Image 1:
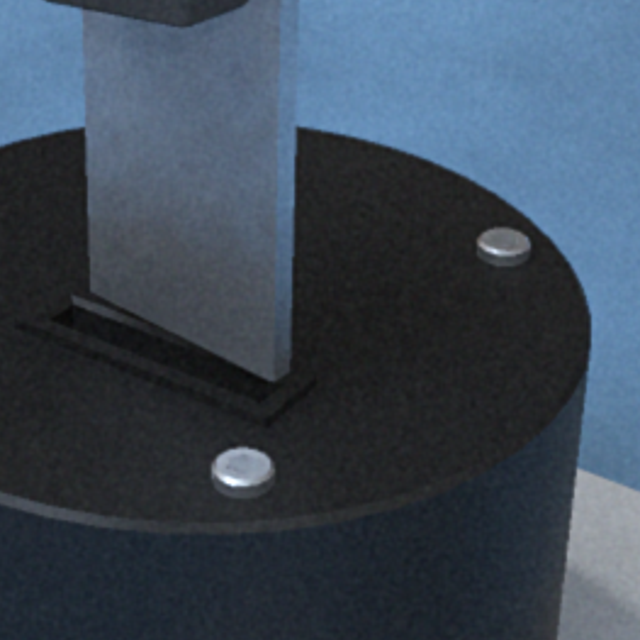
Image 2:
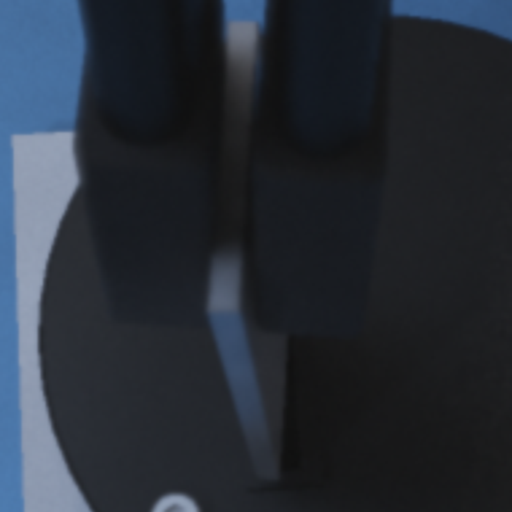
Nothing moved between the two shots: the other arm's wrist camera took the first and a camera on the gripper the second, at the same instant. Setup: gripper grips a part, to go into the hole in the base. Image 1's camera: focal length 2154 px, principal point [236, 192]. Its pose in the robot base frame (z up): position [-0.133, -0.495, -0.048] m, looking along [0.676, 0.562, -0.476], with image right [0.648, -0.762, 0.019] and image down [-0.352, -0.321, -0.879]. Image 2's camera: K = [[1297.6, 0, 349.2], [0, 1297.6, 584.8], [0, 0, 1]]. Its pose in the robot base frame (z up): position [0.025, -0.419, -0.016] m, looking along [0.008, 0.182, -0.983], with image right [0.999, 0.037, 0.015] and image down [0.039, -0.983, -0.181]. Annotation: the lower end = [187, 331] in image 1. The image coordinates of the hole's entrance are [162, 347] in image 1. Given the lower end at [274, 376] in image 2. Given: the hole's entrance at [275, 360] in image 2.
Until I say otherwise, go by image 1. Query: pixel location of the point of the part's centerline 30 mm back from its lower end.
[186, 83]
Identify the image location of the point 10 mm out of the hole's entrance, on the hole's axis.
[163, 268]
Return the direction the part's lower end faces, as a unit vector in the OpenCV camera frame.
[-0.01, 0.87, 0.49]
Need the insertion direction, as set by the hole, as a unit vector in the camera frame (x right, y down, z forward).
[-0.02, 0.88, 0.48]
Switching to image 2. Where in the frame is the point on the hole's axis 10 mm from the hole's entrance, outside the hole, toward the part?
[272, 331]
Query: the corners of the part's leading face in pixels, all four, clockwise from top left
[270, 277], [291, 277], [279, 479], [257, 479]
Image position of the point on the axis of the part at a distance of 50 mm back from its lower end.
[238, 185]
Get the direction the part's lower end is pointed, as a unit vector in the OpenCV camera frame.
[0.01, 0.18, 0.98]
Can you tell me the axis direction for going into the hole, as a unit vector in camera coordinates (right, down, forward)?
[-0.01, 0.18, 0.98]
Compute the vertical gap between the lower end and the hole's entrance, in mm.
3.3 mm
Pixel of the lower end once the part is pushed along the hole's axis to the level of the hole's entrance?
[275, 385]
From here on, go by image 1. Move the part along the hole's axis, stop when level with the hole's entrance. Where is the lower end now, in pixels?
[187, 357]
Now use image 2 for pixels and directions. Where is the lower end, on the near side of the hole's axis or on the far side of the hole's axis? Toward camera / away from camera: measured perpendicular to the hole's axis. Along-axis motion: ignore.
Near side
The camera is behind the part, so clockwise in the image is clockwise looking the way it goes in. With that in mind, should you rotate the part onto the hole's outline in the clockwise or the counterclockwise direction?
Rotate it in the counterclockwise direction.
